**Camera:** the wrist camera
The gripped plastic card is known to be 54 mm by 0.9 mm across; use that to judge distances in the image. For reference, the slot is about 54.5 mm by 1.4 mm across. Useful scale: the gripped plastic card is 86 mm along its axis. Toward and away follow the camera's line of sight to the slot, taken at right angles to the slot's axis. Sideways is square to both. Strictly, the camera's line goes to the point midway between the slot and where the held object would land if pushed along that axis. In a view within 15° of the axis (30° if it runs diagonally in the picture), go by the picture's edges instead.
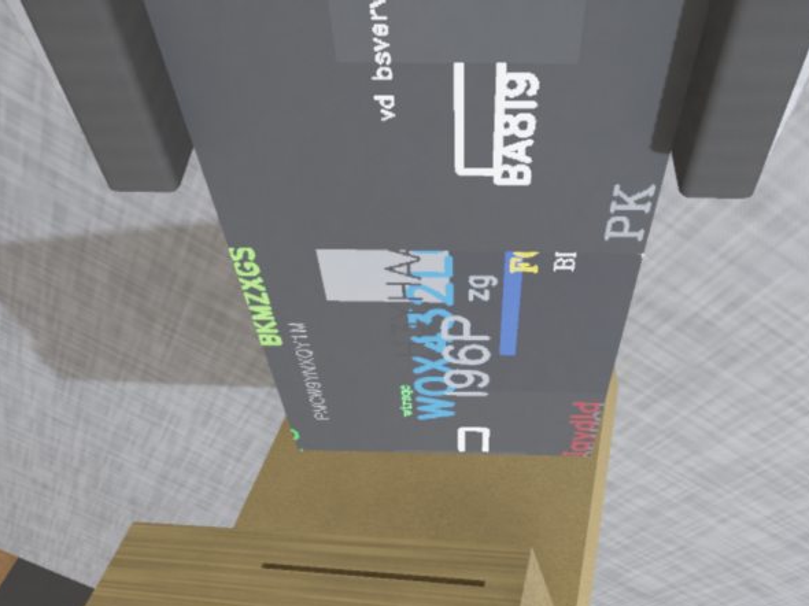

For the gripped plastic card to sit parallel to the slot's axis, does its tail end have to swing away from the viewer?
Yes
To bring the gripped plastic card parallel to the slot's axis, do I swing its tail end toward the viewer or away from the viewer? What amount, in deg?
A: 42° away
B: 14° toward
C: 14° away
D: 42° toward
C
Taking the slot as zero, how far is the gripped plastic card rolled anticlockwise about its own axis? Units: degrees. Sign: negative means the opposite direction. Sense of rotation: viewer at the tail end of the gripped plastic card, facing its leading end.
11
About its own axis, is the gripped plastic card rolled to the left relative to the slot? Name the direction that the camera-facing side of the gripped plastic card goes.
No
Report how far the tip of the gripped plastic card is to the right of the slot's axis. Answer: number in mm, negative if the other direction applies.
25.3
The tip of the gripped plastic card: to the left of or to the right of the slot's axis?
Right
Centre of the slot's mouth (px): (367, 574)
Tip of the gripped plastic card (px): (443, 451)
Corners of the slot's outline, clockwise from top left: (266, 563), (481, 580), (480, 586), (264, 568)
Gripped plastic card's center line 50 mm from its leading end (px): (434, 254)
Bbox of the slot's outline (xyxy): [264, 563, 481, 586]
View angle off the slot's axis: 37°
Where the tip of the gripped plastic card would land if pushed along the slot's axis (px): (486, 546)
